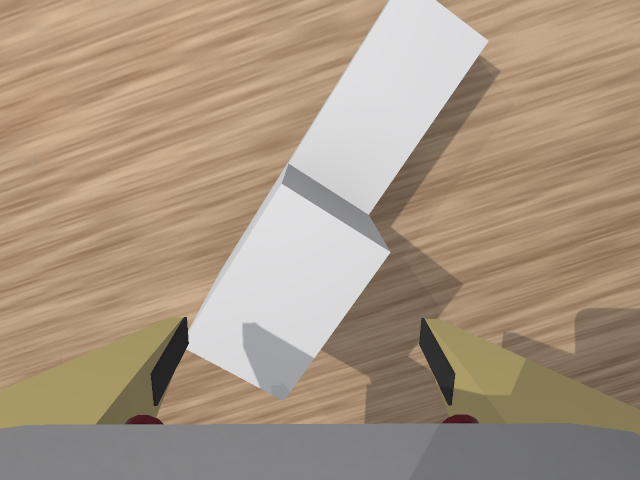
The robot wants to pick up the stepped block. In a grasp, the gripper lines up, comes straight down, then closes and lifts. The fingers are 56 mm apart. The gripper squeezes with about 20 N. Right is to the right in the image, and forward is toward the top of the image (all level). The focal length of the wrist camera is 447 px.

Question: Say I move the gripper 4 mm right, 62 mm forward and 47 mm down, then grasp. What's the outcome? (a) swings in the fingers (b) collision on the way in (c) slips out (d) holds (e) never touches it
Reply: e
